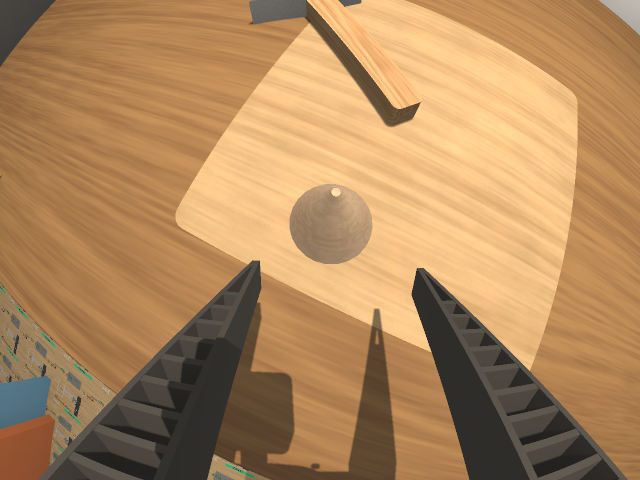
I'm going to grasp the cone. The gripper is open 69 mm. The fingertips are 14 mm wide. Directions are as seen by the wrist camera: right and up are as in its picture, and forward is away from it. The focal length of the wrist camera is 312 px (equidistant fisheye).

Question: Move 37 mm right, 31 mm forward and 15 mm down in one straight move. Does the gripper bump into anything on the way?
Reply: No.

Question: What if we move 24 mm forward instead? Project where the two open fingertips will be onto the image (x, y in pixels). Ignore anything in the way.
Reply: (269, 269) and (400, 275)

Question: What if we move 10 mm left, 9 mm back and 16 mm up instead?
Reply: (232, 238) and (397, 246)

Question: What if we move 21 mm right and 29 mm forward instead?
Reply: (309, 269) and (434, 273)

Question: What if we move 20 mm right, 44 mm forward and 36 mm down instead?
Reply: (309, 325) and (421, 328)
